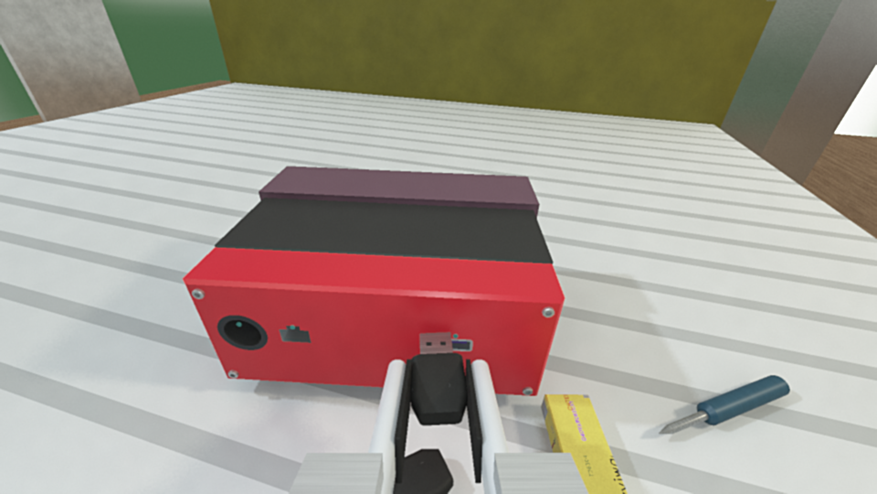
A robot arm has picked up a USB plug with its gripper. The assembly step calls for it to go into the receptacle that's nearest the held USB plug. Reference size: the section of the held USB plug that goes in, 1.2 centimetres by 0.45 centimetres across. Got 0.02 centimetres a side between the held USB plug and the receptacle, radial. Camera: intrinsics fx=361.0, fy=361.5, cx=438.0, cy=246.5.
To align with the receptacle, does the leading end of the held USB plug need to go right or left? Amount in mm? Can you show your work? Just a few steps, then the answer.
Tip at (435, 336), receptacle at (454, 344)
Gap along the axis ≈ 2.4 mm
Pushed straight in, it lands at (435, 331)
Its miss has a component of 19.8 px left
Scale that way ≈ 2.5 px/mm
Offset = 19.8 / 2.5 = 7.9 mm
Answer: Right, 7.9 mm
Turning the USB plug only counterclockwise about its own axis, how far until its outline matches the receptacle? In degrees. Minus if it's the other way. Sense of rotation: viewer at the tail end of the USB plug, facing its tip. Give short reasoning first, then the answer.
Across its tip, its midline runs from (419, 337) to (450, 335)
Matched to the receptacle, that would run from (419, 336) to (450, 336)
So it's rolled about 2° counterclockwise
Answer: -2
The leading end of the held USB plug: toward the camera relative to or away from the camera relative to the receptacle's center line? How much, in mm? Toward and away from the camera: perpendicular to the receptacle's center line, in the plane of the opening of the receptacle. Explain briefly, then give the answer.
Tip at (435, 336), receptacle at (454, 344)
Gap along the axis ≈ 2.4 mm
Pushed straight in, it lands at (435, 331)
Its miss has a component of 12.2 px toward the camera
Scale that way ≈ 1.75 px/mm
Offset = 12.2 / 1.75 = 7.0 mm
Answer: Toward, 7.0 mm
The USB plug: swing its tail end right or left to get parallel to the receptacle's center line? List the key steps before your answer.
Tip at (435, 336)
30 mm back along its center line: (439, 407)
If it were straight, that would be at (430, 406)
The difference has a component of 9.6 px right
At about 3.12 px/mm, that's 9.6 / 3.12 = 3.1 mm
Its tail end leans asin(3.1 / 30) = 6° that way, so its tip points left
Answer: Left
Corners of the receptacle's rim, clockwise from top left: (439, 339), (470, 341), (469, 349), (439, 348)
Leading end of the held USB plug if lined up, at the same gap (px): (454, 349)
